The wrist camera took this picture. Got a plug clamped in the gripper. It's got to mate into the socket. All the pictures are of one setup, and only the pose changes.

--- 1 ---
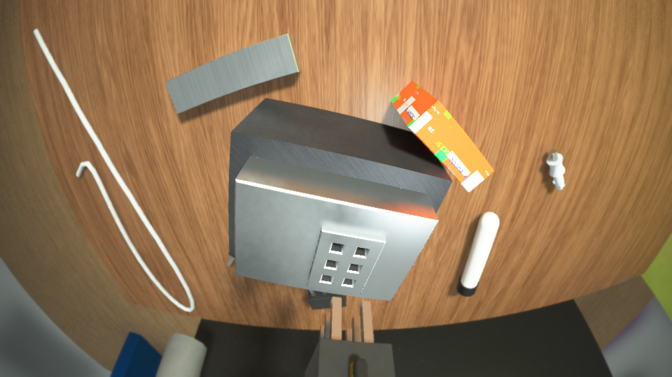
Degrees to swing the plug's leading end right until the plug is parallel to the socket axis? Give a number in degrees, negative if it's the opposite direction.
0.0

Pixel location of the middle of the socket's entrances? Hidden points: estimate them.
[343, 266]

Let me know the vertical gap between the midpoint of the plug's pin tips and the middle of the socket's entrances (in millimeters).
29.6 mm

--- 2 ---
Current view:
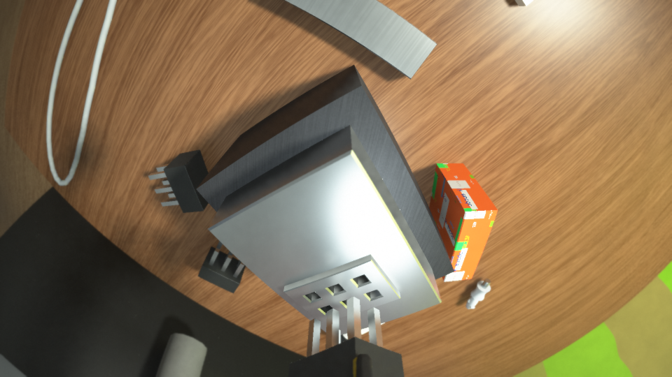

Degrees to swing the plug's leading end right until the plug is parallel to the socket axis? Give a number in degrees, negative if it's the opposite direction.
0.0

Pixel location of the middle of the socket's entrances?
[343, 297]

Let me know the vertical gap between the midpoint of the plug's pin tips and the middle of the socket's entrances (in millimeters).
7.8 mm

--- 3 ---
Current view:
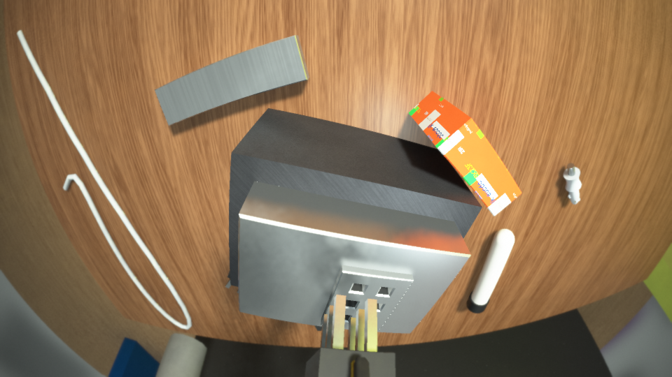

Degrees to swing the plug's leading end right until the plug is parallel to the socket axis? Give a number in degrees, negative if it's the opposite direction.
-4.9

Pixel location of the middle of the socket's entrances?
[363, 306]

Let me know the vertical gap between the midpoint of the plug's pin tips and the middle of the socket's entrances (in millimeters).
6.7 mm

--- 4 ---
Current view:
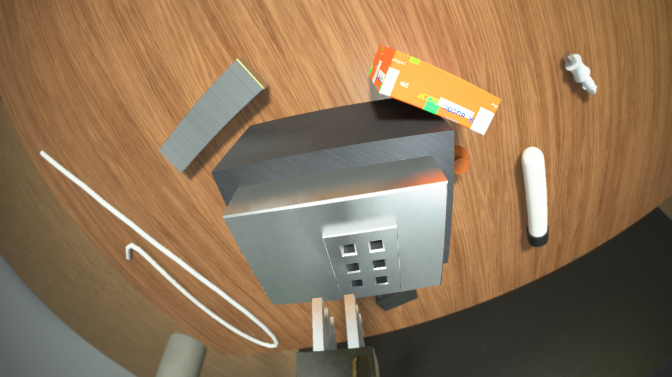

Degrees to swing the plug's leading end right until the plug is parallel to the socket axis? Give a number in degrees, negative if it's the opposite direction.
3.3

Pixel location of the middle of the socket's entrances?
[366, 266]

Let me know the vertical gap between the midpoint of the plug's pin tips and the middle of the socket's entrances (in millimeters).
20.5 mm

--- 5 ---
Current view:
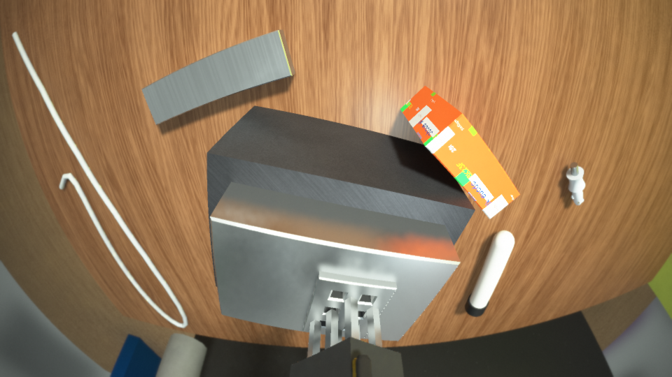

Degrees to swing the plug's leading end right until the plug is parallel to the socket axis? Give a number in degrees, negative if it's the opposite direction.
0.0

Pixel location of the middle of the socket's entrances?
[345, 313]

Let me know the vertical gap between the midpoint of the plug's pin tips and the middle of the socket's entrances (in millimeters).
0.2 mm

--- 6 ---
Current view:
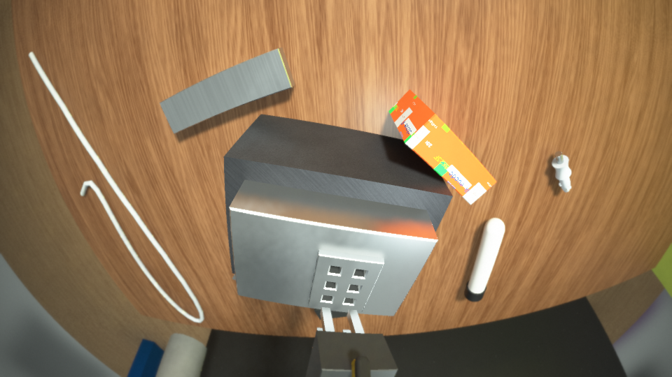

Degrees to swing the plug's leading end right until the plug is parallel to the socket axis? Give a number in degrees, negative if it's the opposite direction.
8.7

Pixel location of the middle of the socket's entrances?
[342, 287]

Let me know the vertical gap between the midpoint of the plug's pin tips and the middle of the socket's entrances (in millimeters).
24.0 mm

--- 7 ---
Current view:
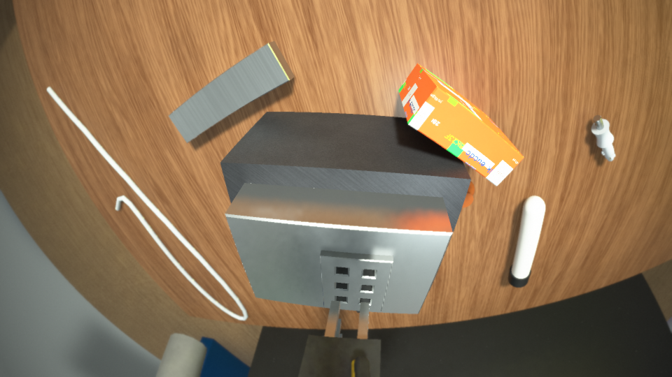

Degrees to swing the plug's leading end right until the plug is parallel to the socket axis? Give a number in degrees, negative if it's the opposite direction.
-0.6

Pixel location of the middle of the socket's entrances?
[354, 288]

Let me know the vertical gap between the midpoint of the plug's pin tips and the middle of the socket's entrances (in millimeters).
16.6 mm

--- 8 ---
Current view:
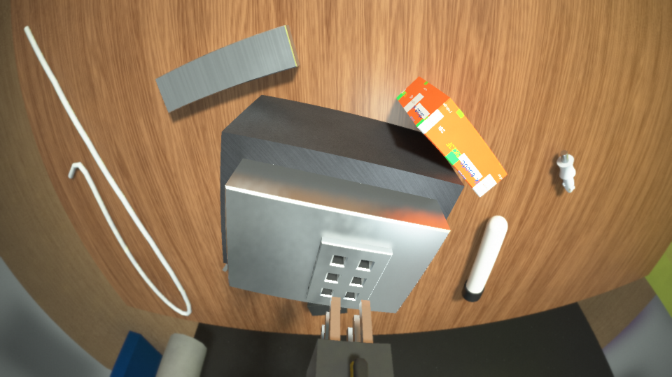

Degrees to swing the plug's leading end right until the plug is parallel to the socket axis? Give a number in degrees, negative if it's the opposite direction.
-0.1

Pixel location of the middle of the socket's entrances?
[345, 280]

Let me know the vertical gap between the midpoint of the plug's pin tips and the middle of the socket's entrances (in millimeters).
17.2 mm
